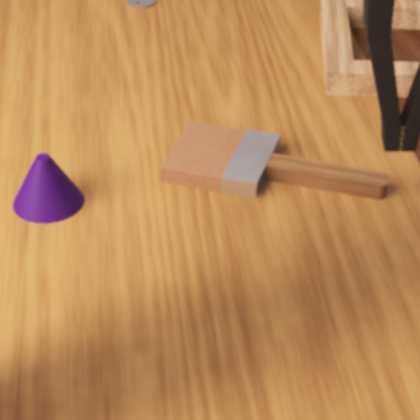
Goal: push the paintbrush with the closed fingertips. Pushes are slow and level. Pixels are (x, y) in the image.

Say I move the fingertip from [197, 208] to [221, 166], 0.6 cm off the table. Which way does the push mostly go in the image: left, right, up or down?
up

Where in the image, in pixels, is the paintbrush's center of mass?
[254, 163]

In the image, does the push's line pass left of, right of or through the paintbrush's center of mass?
Left of it

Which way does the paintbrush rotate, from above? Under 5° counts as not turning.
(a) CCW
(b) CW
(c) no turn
b
